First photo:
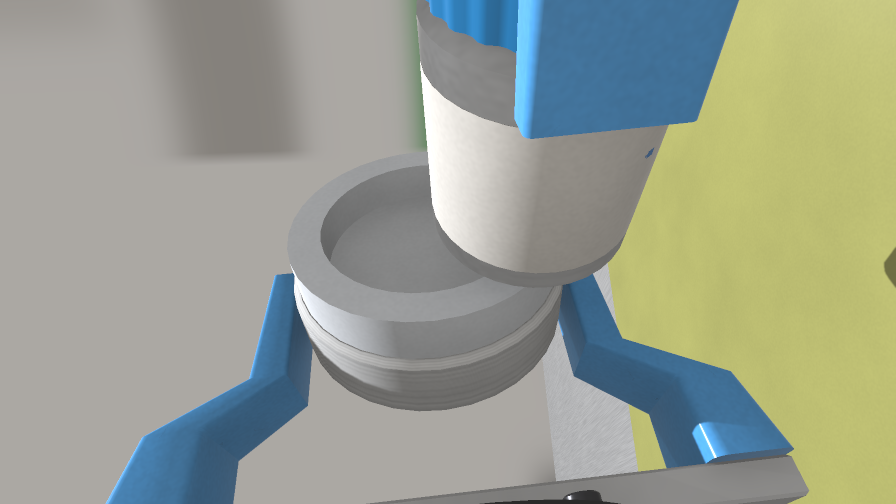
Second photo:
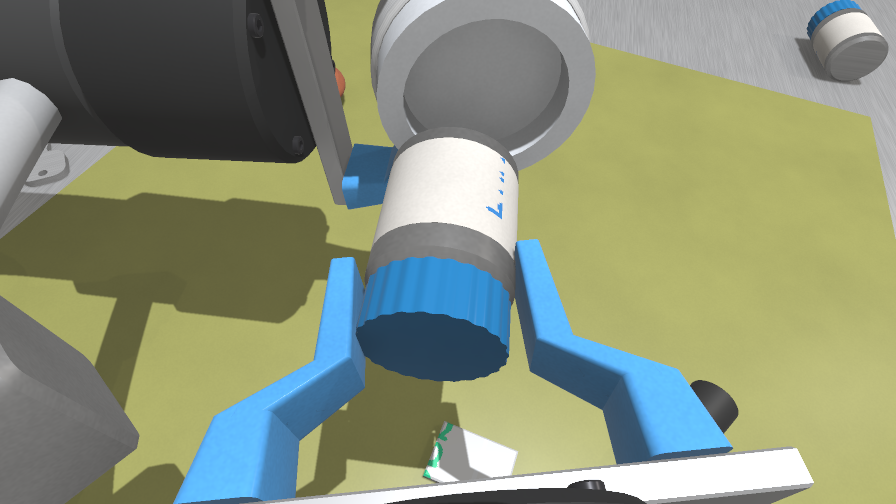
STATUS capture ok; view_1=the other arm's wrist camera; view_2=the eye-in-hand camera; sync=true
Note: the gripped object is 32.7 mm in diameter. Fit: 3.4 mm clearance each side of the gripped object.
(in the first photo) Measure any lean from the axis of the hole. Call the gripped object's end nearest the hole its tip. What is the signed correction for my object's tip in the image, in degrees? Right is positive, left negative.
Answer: 1.5°
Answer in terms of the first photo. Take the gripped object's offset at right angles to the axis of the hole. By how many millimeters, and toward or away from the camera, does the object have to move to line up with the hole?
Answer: 6 mm away from the camera.
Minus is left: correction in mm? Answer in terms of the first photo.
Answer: -19 mm
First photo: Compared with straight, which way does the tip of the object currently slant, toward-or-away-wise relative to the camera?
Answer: Away from the camera
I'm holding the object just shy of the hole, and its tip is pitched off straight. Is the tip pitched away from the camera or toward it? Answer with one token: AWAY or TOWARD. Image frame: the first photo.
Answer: AWAY
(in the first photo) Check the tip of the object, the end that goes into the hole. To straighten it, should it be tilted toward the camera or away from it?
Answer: Toward the camera
